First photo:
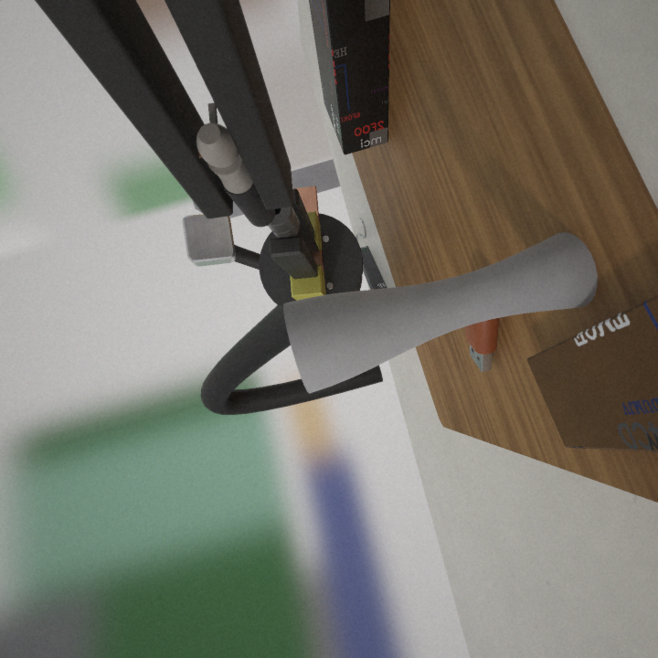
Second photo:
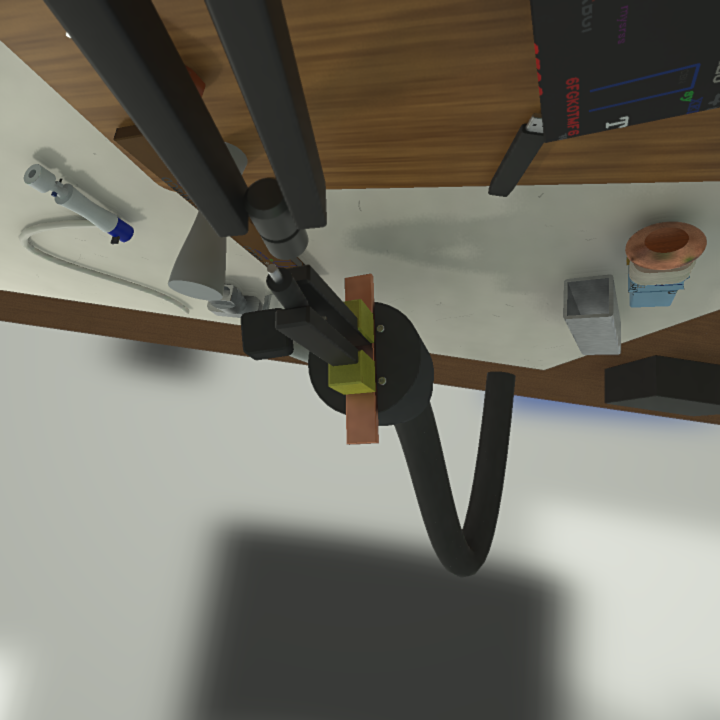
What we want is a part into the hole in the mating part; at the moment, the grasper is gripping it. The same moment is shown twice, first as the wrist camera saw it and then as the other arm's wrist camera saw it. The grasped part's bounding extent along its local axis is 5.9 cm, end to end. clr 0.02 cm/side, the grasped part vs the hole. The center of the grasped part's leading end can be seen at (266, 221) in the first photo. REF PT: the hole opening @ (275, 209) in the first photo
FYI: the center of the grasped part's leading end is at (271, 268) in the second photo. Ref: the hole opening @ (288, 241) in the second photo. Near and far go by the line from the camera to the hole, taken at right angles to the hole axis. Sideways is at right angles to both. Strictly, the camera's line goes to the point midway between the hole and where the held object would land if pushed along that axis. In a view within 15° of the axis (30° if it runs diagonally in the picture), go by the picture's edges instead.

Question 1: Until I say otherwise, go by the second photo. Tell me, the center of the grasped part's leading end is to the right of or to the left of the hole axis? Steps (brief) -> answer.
Leading end at (271, 268), hole at (288, 241)
Gap along the axis ≈ 14.7 mm
Pushed straight in, it lands at (258, 247)
Its miss has a component of 28.3 px to the left
Scale that way ≈ 3.08 px/mm
Offset = 28.3 / 3.08 = 9.2 mm
=> left
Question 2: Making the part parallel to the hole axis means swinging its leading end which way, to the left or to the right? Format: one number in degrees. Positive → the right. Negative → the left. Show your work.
Leading end at (271, 268)
30 mm back along its center line: (293, 300)
If it were straight, that would be at (291, 301)
The difference has a component of 2.0 px to the right
At about 2.34 px/mm, that's 2.0 / 2.34 = 0.9 mm
Its tail end leans asin(0.9 / 30) = 2° that way, so its leading end points to the left
=> 2
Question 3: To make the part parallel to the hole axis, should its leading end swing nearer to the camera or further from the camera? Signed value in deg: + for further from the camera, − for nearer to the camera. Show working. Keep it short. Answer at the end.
Leading end at (271, 268)
30 mm back along its center line: (293, 300)
If it were straight, that would be at (291, 301)
The difference has a component of 1.0 px further from the camera
At about 2.1 px/mm, that's 1.0 / 2.1 = 0.5 mm
Its tail end leans asin(0.5 / 30) = 1° that way, so its leading end points nearer to the camera
=> 1
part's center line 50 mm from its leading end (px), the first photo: (223, 154)
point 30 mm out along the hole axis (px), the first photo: (256, 179)
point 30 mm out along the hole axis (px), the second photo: (307, 282)
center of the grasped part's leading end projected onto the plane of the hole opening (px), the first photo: (275, 232)
